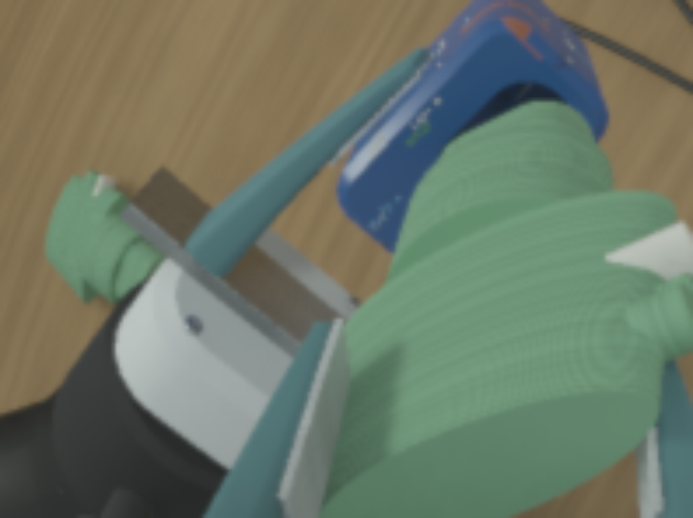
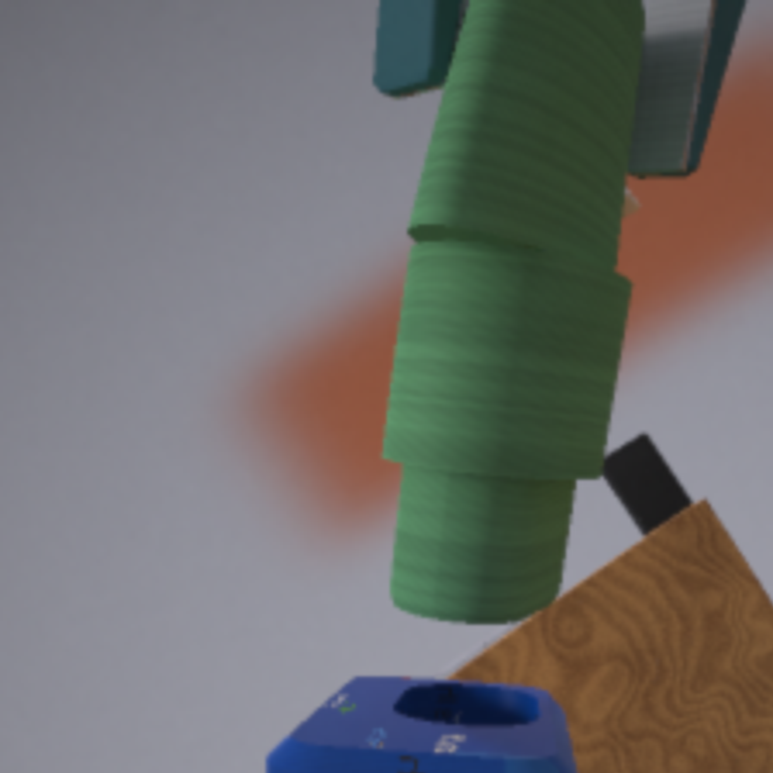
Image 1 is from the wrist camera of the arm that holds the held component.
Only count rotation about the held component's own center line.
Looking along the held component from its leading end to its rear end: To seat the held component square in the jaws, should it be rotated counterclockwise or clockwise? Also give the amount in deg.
counterclockwise, 30°
